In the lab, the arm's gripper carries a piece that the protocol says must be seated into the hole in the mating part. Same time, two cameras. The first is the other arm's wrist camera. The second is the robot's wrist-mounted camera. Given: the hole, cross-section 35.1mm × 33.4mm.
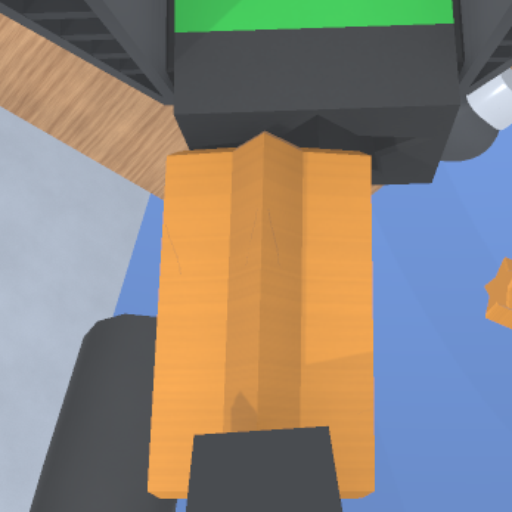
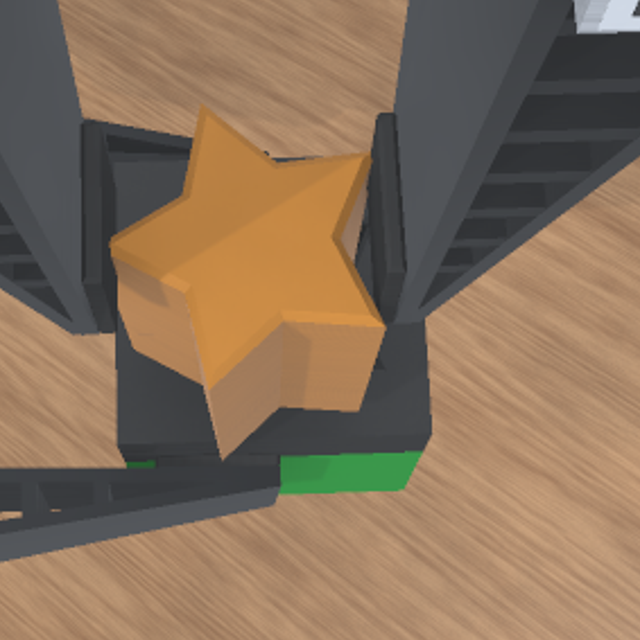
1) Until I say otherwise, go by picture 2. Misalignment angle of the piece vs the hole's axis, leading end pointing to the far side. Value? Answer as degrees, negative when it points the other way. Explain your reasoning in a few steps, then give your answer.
If it were straight, the piece would be seen about 15° from end-on
It's seen about 13° from end-on
Its rear end leans 15 - 13 = 2° to the near side, so its leading end points to the far side
Answer: 2
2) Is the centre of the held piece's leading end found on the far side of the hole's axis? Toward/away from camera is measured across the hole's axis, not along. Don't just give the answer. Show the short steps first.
Picture 2: leading end at (256, 346), hole at (270, 295)
Picture 1: leading end at (270, 159), hole at (318, 153)
Let g be the gap along the axis, d the offset away from picture 2's camera, and s the offset to the right in picture 2
s ≈ -2.0 mm
In picture 2 it looks -7.4 mm out along the axis: 0.29 g + 0.96 d + 0.01 s = -7.4
In picture 1 it looks 0.8 mm out along the axis: 0.96 g + 0.01 d + 0.29 s = 0.8
Solving: g = 1.5 mm, d = -8.1 mm
Answer: no
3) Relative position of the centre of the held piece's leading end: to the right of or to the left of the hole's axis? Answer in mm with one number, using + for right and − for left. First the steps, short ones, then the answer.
Leading end at (256, 346), hole at (270, 295)
Gap along the axis ≈ 1.5 mm
Pushed straight in, it lands at (256, 349)
Its miss has a component of 13.7 px left
Scale that way ≈ 6.94 px/mm
Offset = 13.7 / 6.94 = 2.0 mm
Answer: -2.0
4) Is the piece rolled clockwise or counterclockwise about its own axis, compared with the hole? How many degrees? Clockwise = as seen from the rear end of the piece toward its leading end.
0°
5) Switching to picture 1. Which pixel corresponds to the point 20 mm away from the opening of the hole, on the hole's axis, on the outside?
(322, 270)
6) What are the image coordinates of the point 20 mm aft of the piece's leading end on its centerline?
(268, 279)
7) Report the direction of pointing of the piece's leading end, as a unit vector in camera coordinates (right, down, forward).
[0.00, -0.94, 0.33]
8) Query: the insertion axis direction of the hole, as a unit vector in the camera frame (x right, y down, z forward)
[-0.04, -0.94, 0.33]
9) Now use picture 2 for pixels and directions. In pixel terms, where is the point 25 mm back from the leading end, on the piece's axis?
(255, 302)
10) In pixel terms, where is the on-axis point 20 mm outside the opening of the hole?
(270, 251)
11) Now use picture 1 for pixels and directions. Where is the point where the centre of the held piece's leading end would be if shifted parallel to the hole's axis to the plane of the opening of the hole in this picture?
(270, 151)
